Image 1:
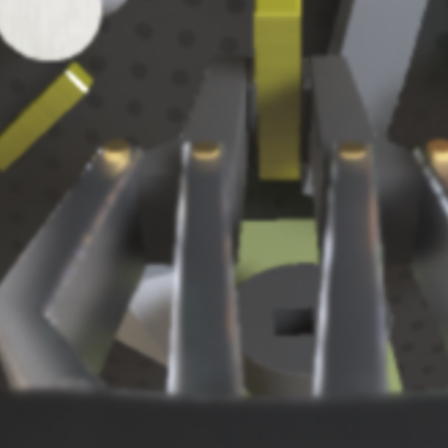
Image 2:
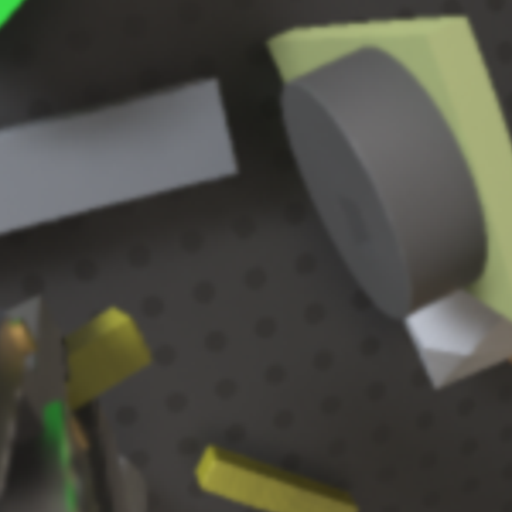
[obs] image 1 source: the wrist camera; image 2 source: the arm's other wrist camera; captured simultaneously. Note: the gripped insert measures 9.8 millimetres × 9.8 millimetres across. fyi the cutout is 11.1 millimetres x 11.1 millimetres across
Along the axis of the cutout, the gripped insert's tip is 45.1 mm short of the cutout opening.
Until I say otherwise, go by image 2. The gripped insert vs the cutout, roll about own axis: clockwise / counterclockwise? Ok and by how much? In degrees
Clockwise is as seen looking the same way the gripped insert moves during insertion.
clockwise, 2 degrees

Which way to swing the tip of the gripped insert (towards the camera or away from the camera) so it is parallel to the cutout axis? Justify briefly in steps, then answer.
If it were straight, the gripped insert would be seen about 93° from end-on
It's seen about 79° from end-on
Its tail end leans 93 - 79 = 14° towards the camera, so its tip points away from the camera
Answer: towards

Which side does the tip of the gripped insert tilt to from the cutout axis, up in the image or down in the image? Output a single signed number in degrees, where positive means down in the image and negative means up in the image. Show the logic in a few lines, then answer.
Tip at (135, 332)
10 mm back along its center line: (91, 359)
If it were straight, that would be at (88, 354)
The difference has a component of 5.6 px down in the image
At about 5.22 px/mm, that's 5.6 / 5.22 = 1.1 mm
Its tail end leans asin(1.1 / 10) = 6° that way, so its tip points up in the image
Answer: -6

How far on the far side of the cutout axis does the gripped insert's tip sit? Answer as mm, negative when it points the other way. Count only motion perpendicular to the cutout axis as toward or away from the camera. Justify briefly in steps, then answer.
Image 2: tip at (135, 332), cutout at (357, 225)
Image 1: tip at (279, 166), cutout at (293, 321)
Let g be the gap along the axis, d the offset away from image 2's camera, and s the offset downward in image 2
s ≈ -0.2 mm
In image 2 it looks 46.5 mm out along the axis: 0.97 g + 0.24 d = 46.5
In image 1 it looks 39.7 mm out along the axis: 0.72 g + 0.64 d - 0.28 s = 39.7
Solving: g = 45.2 mm, d = 11.1 mm
Answer: +11.1
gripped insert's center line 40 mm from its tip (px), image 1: (277, 39)
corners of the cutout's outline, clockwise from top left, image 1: (273, 309), (312, 307), (315, 334), (274, 336)
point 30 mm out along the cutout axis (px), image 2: (209, 298)
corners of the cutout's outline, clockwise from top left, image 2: (335, 193), (357, 203), (378, 260), (356, 246)
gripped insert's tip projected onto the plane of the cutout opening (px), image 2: (343, 230)
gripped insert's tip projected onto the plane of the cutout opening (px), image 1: (279, 297)

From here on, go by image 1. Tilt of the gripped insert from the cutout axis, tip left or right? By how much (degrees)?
0 degrees

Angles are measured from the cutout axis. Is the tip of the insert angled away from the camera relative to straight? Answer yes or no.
yes

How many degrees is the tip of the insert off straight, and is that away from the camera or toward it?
15°, away from the camera
